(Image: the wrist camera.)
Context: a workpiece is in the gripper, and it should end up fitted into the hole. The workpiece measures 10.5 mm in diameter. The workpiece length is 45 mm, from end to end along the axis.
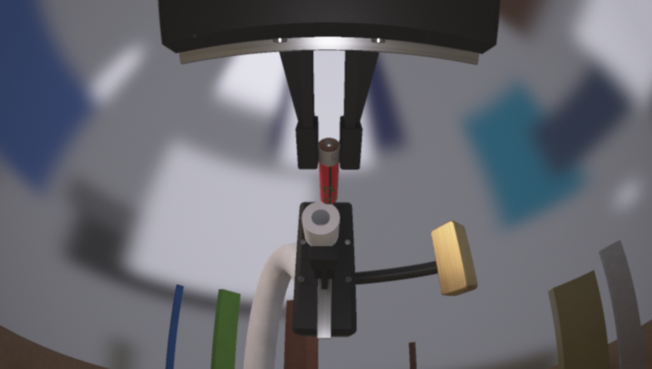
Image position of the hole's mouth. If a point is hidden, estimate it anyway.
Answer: (320, 217)

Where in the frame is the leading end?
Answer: (328, 197)

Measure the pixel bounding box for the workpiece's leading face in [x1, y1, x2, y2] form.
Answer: [320, 190, 337, 204]

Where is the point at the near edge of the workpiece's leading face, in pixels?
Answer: (329, 204)

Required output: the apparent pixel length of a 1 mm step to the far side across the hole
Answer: 1.5

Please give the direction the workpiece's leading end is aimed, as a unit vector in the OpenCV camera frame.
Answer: [0.01, 0.60, 0.80]

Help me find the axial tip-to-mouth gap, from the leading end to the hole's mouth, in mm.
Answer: 5 mm

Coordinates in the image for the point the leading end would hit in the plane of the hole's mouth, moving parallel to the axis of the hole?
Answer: (328, 201)

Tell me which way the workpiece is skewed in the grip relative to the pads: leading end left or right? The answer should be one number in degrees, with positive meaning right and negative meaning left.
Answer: 0

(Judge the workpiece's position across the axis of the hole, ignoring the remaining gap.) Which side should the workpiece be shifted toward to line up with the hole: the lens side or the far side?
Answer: the lens side

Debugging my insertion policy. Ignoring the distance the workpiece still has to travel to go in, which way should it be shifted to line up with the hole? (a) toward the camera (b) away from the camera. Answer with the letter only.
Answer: a

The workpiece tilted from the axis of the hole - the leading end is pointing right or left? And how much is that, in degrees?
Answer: 0 deg
